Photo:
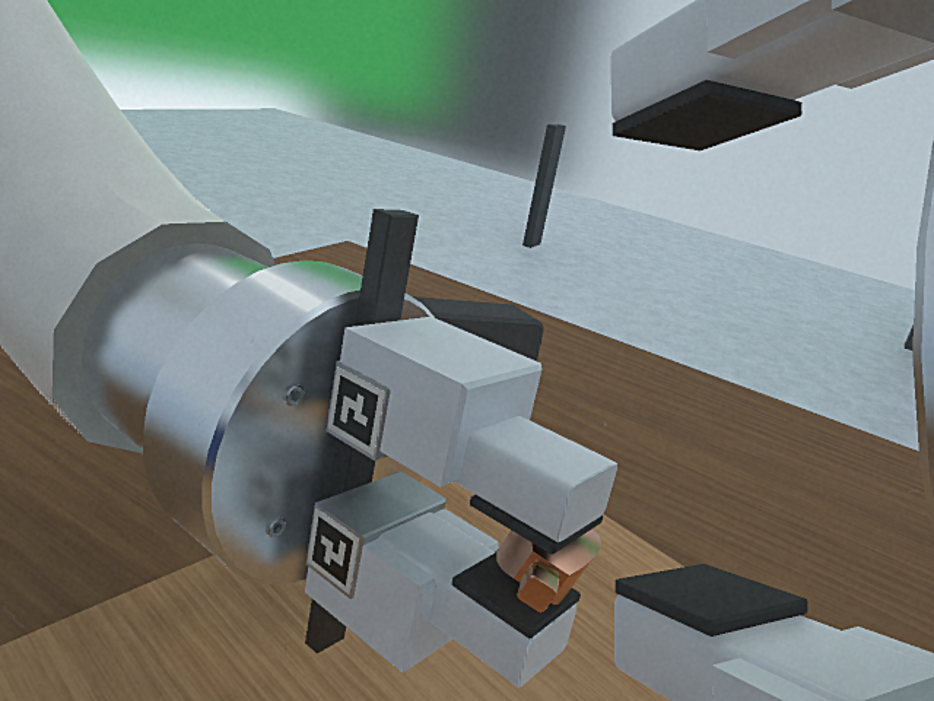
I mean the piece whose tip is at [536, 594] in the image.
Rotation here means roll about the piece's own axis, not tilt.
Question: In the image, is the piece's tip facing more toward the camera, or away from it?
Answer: Toward
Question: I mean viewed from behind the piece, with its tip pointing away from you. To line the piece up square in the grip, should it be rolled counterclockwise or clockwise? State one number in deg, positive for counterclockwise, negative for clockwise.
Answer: -18
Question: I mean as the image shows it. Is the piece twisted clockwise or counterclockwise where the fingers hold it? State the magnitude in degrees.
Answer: Clockwise, 18°
